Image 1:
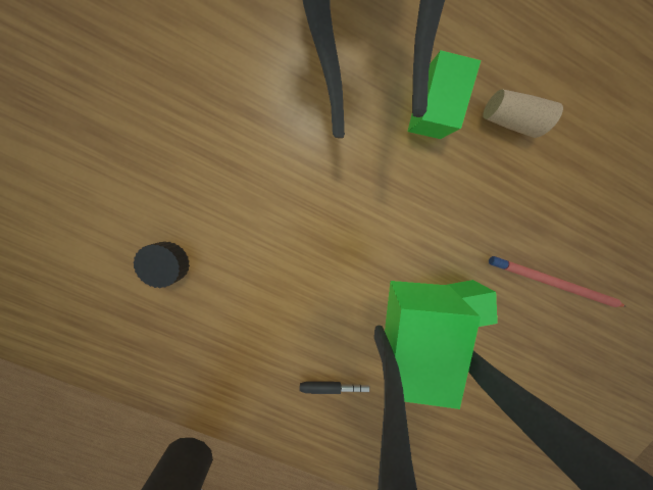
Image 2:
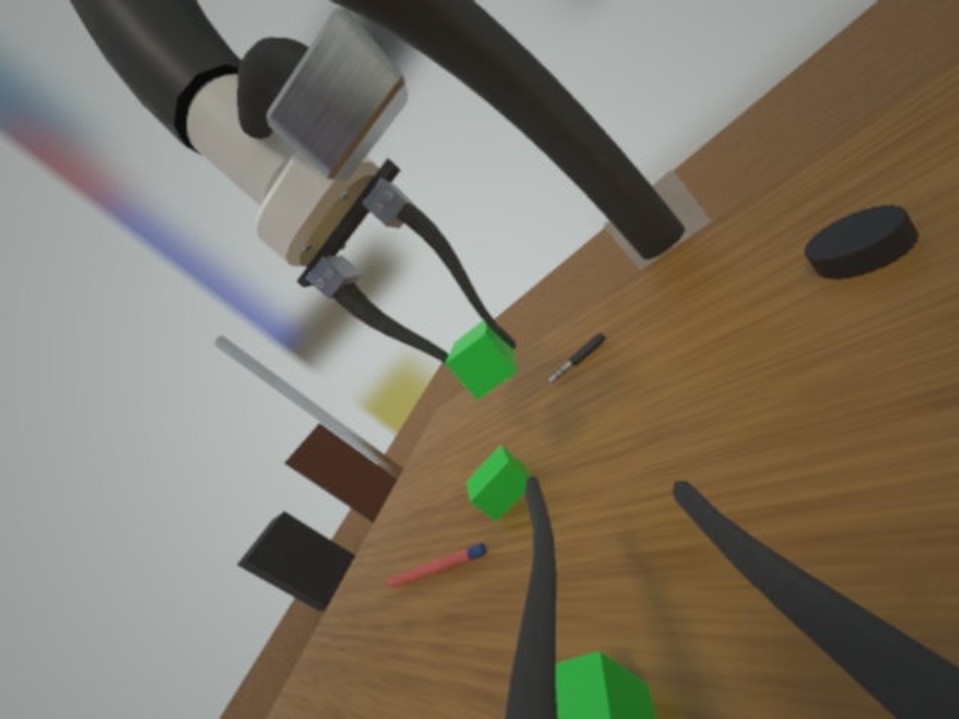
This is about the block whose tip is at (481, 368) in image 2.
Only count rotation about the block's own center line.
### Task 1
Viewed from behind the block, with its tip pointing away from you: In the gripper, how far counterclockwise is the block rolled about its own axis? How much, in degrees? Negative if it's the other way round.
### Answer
8
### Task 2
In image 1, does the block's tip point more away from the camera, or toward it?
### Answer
Toward
